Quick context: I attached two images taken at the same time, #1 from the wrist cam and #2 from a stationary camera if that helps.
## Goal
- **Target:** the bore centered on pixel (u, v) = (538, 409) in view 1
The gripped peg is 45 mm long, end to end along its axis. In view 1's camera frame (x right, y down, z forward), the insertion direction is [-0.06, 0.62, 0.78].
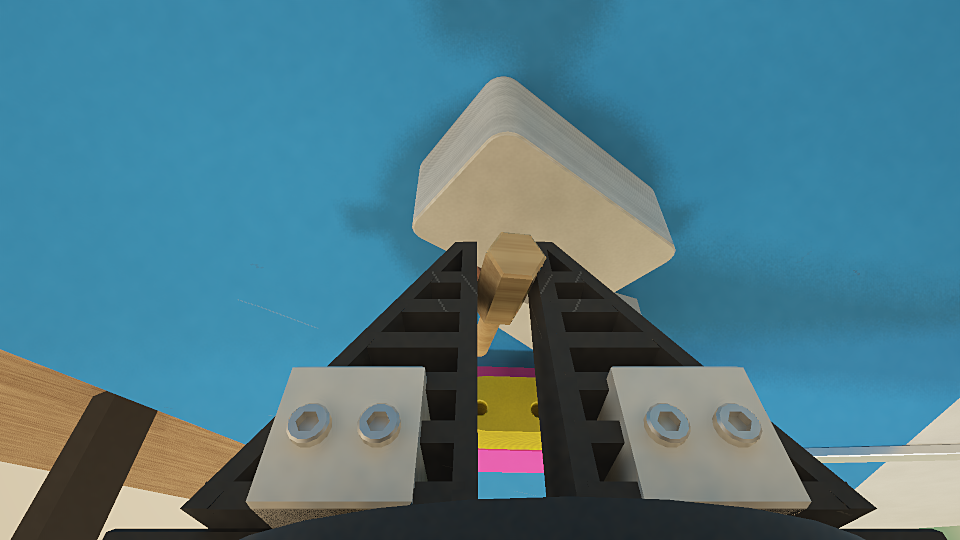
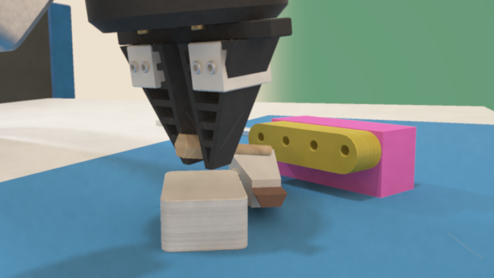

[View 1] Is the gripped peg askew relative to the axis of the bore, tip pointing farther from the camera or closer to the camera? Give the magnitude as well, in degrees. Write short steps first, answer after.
Tip at (479, 347)
30 mm back along its center line: (500, 294)
If it were straight, that would be at (488, 275)
The difference has a component of 13.7 px closer to the camera
At about 4.01 px/mm, that's 13.7 / 4.01 = 3.4 mm
Its back end leans asin(3.4 / 30) = 7° that way, so its tip points farther from the camera
Final answer: 7 degrees farther
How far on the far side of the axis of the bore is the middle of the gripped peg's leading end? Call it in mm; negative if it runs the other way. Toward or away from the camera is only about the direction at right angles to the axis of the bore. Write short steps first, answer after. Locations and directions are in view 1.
View 1: tip at (479, 347), bore at (538, 409)
View 2: tip at (269, 150), bore at (313, 145)
Let g be the gap along the axis, d the offset away from view 1's camera, and s the offset to the right in view 1
s ≈ -22.4 mm
In view 1 it looks 6.7 mm out along the axis: 0.41 g + 0.9 d + 0.15 s = 6.7
In view 2 it looks 19.6 mm out along the axis: 0.68 g + 0.38 d + 0.62 s = 19.6
Solving: g = 57.7 mm, d = -15.1 mm
Final answer: -15.1
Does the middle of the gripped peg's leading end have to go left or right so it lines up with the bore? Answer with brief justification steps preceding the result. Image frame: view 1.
Tip at (479, 347), bore at (538, 409)
Gap along the axis ≈ 57.1 mm
Pushed straight in, it lands at (468, 425)
Its miss has a component of 62.4 px left
Scale that way ≈ 2.78 px/mm
Offset = 62.4 / 2.78 = 22.4 mm
Final answer: Right
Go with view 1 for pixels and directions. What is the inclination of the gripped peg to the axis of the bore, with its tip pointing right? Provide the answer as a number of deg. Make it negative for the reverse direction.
-7
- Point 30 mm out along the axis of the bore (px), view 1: (555, 373)
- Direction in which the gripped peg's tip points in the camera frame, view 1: [-0.14, 0.50, 0.86]
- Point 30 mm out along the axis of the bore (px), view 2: (273, 151)
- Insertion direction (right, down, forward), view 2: [0.76, -0.09, 0.65]
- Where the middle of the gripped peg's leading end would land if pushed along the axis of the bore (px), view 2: (351, 138)
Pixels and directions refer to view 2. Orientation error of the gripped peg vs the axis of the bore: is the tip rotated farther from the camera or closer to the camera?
Closer
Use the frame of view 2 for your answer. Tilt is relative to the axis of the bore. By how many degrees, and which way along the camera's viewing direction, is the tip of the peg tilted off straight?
2° toward the camera
